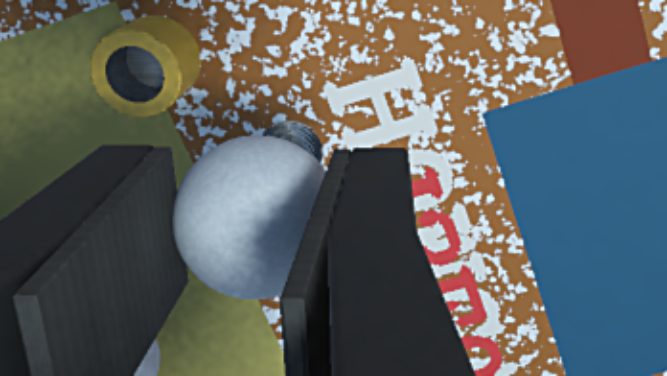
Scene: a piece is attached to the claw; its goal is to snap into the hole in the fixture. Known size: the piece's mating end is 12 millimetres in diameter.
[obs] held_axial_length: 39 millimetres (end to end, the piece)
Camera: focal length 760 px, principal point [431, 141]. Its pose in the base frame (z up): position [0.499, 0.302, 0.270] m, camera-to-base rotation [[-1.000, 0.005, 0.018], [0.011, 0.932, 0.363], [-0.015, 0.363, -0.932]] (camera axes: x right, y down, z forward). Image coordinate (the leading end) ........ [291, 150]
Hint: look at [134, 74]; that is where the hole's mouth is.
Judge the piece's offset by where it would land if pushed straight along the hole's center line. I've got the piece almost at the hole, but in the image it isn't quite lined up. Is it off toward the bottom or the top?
bottom
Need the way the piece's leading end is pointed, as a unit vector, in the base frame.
[0.00, 0.00, -1.00]
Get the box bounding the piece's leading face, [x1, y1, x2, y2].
[259, 120, 322, 178]
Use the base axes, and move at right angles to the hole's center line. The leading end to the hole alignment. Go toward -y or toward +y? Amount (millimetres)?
4.1 mm -y
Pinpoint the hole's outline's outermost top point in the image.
[130, 45]
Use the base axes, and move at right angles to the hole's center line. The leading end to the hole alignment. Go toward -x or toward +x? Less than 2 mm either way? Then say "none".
+x
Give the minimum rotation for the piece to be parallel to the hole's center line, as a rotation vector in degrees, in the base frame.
[0, 0, 0]
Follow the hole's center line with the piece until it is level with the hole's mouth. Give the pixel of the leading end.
[320, 91]
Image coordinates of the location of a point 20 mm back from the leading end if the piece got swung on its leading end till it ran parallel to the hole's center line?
[267, 197]
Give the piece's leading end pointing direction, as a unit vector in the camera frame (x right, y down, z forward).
[0.02, -0.36, 0.93]
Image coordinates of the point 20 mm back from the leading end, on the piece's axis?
[267, 197]
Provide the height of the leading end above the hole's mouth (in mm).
35.5
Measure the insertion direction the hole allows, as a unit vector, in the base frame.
[0.00, 0.00, -1.00]
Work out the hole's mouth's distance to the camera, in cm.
18.3 cm
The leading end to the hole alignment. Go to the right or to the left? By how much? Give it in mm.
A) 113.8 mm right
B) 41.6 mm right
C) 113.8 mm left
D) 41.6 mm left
D
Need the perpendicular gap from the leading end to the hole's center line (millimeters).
41.7
